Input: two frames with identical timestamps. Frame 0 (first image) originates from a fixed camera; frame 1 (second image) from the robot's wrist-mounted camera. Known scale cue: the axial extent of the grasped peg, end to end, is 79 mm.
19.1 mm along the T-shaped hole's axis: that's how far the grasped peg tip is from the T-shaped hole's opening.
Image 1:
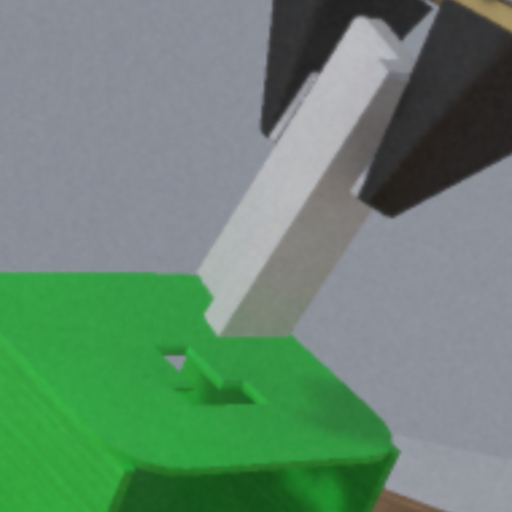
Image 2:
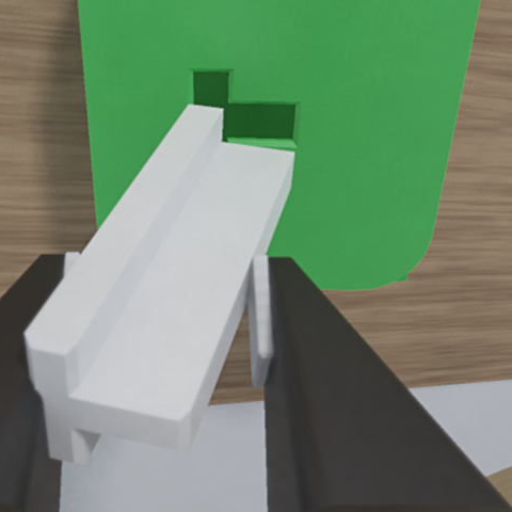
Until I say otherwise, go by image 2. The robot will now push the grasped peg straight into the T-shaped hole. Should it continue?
No. Tilt the grasped peg's tail end 11° to the right, pivoting on its leading end. Then guide it straight in.
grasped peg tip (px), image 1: [228, 307]
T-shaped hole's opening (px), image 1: [201, 375]
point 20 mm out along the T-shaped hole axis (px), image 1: [231, 304]
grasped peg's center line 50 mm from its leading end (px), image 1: [332, 146]
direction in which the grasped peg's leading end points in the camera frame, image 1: [-0.43, 0.74, 0.51]
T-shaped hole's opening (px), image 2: [243, 123]
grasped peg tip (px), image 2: [240, 160]
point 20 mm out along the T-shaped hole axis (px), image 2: [240, 164]
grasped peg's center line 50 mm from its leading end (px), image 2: [170, 297]
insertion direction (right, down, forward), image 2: [0.10, -0.60, 0.79]
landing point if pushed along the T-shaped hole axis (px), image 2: [243, 121]
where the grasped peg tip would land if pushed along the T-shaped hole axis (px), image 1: [199, 375]
